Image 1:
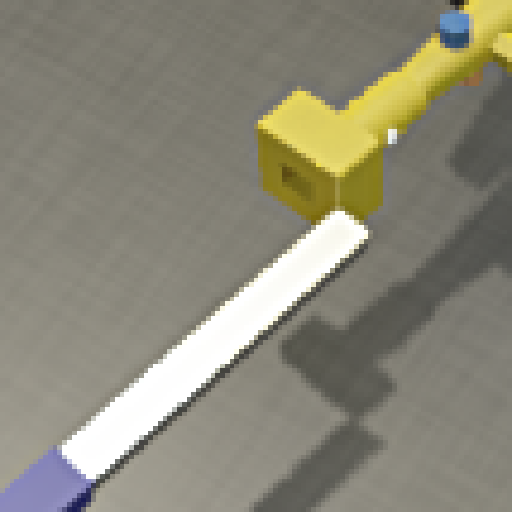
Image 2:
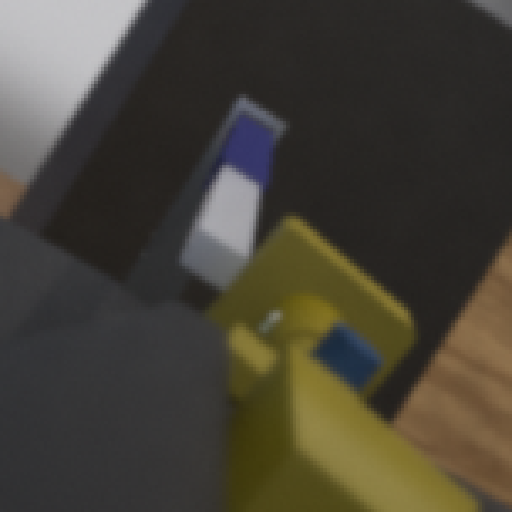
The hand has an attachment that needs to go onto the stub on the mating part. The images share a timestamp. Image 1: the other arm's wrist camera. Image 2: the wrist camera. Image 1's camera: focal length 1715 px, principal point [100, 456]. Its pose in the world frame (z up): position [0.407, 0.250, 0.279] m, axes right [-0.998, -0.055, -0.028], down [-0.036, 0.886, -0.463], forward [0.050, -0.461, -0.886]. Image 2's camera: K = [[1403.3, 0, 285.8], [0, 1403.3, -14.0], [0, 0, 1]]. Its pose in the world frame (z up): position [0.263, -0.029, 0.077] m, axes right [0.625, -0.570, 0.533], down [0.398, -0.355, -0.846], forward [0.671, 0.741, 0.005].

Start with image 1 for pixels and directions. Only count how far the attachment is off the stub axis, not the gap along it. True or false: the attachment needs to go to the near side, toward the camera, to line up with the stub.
True
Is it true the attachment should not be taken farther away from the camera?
Yes
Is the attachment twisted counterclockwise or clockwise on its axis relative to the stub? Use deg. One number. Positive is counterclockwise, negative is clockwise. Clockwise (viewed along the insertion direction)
-8
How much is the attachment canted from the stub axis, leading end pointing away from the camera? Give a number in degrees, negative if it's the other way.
1
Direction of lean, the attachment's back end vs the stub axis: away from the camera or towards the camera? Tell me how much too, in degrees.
Towards, 1°
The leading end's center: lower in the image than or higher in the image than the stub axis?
Higher
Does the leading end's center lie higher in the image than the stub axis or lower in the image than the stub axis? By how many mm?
Higher, 11.6 mm
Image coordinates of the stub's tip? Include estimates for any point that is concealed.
[352, 229]
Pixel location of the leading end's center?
[297, 183]
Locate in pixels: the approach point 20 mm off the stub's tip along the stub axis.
[432, 159]
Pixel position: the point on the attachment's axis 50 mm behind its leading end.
[497, 17]
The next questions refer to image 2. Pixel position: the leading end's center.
[305, 318]
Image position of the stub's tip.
[213, 260]
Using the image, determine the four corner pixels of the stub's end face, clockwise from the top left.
[199, 227], [249, 259], [227, 293], [178, 262]
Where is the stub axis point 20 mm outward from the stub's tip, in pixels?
[203, 297]
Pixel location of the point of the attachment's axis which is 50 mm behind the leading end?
[306, 443]
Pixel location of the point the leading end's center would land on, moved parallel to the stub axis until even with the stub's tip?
[305, 317]
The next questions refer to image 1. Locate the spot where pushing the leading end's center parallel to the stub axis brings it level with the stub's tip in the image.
[295, 185]
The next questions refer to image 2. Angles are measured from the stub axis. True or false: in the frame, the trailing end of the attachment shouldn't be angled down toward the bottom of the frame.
False
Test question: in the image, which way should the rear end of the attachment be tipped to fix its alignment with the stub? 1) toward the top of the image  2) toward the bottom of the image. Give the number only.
2
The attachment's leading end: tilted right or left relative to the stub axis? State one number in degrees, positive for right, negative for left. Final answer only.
0
